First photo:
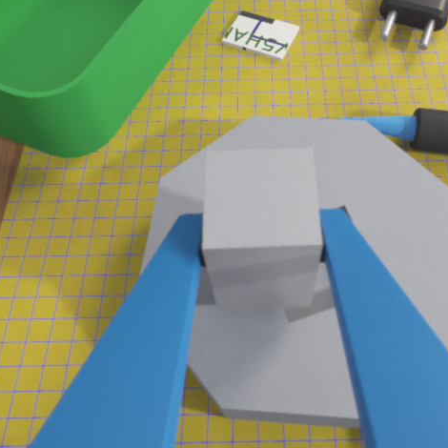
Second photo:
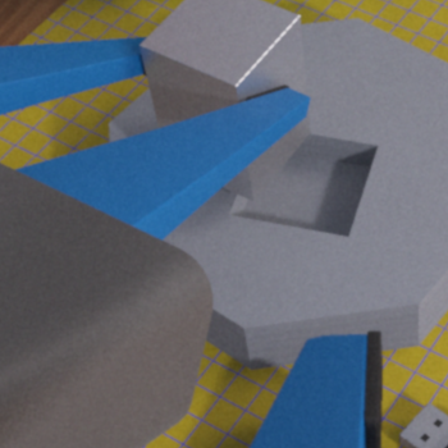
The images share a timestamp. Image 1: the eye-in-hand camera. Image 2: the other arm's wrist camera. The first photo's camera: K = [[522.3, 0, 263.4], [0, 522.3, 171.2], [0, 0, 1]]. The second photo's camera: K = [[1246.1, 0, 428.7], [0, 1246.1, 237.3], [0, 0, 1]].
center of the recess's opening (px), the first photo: (318, 260)
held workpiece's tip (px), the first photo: (262, 264)
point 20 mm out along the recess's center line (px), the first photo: (323, 233)
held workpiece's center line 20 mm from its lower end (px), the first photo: (262, 237)
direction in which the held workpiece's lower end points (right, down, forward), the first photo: [0.01, 0.55, 0.84]
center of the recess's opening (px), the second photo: (305, 179)
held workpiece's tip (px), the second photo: (239, 147)
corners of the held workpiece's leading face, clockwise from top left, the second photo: (225, 96), (310, 133), (253, 201), (166, 162)
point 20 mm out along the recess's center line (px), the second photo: (300, 130)
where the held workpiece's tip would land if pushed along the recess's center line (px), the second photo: (241, 163)
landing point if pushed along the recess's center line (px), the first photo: (263, 272)

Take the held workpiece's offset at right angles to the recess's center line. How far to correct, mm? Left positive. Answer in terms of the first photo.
-18.0 mm

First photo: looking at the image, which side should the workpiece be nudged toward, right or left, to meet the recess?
right

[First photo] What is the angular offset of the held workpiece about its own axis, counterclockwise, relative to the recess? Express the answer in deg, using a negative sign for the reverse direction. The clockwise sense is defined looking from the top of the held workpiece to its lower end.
-16.5

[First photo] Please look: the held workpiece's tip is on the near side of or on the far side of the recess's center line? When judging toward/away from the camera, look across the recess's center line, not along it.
near side

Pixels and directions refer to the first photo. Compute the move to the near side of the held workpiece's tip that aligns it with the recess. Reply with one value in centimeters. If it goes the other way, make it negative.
-0.62

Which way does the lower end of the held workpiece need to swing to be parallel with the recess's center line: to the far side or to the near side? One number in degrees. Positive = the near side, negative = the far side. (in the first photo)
0.0

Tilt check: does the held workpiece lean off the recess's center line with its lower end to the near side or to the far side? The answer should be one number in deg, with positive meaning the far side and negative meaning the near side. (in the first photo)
0.0
